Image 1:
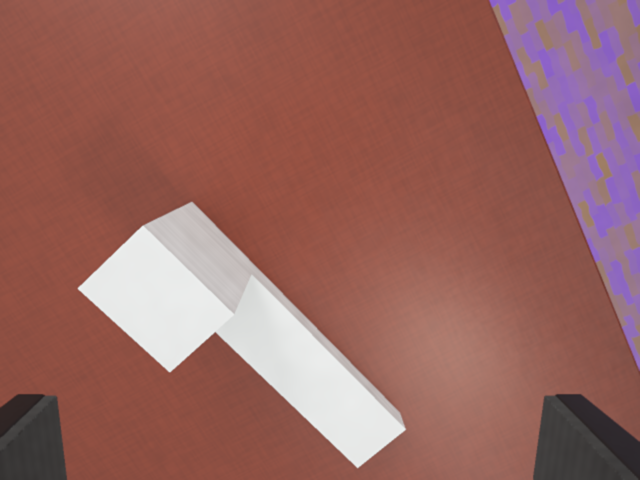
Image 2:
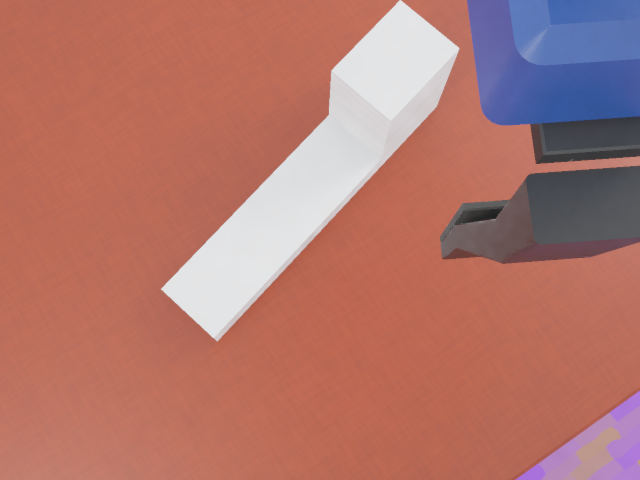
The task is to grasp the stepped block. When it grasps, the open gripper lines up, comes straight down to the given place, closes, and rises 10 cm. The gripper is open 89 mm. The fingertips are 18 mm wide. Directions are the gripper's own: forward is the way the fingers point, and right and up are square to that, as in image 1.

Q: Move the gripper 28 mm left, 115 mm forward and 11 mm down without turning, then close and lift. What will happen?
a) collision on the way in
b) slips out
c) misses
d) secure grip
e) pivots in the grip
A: a

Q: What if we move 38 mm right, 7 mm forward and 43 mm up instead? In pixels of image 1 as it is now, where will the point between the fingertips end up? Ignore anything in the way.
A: (511, 210)

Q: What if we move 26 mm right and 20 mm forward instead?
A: (415, 381)

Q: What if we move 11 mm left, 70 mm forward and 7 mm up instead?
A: (274, 286)

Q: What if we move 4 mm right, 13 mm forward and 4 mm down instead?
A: (324, 415)

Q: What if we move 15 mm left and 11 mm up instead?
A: (223, 387)

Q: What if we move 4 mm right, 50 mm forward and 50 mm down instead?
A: (317, 472)

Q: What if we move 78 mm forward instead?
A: (305, 297)
